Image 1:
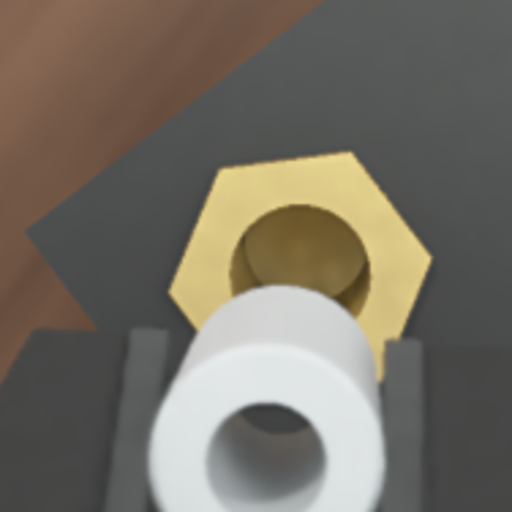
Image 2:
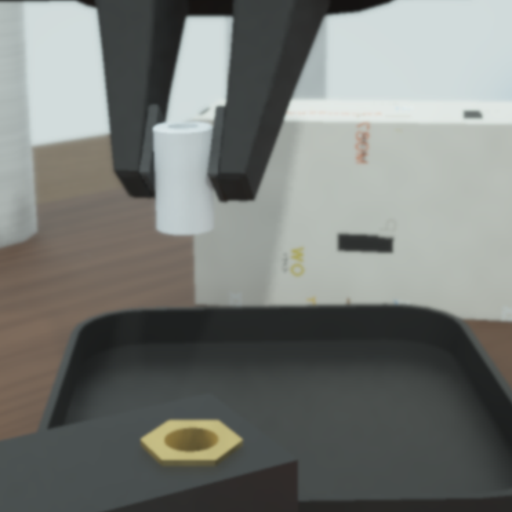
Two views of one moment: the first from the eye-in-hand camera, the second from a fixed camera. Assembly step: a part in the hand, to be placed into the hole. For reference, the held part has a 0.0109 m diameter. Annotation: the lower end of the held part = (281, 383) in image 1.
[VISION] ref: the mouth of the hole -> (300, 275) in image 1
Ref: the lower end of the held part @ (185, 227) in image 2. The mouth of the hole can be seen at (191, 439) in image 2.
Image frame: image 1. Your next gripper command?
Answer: It's lined up and straight, so push it straight in.
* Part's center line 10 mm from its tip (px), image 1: (274, 421)
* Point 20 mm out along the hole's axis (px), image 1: (292, 315)
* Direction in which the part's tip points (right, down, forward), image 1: [0.01, 0.04, 1.00]
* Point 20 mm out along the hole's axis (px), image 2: (188, 347)
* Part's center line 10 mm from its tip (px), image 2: (184, 175)
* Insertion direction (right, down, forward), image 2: [0.02, 0.95, 0.32]
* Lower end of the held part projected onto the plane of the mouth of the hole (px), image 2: (191, 439)
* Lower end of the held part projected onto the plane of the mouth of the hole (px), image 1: (300, 275)
